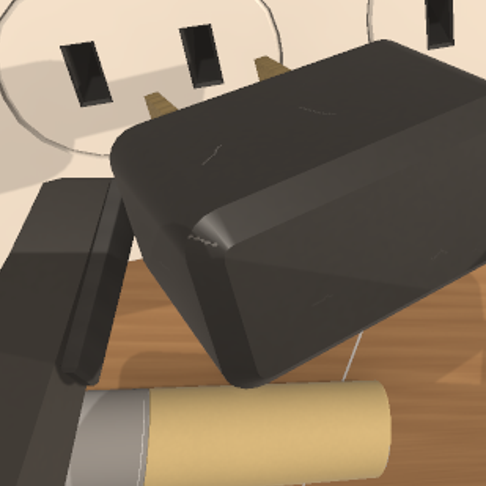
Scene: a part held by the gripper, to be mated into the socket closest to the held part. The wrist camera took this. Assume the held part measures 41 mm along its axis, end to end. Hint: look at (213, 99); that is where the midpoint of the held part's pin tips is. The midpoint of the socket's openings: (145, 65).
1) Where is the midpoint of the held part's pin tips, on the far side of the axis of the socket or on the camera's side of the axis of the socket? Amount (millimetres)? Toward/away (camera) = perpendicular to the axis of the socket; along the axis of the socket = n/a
far side, 1 mm
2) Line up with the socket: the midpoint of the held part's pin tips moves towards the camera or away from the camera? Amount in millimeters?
towards, 1 mm
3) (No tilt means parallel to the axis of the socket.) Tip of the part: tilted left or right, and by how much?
Left by 17°
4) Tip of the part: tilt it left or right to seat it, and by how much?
Right by 17°
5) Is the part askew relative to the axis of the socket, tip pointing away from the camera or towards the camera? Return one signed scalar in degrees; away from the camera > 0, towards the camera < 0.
16
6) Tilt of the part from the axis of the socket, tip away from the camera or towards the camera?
away
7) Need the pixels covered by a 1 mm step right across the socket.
9.3
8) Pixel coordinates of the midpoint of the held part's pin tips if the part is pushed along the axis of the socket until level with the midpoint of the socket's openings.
(210, 71)
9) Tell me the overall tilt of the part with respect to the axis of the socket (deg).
24°
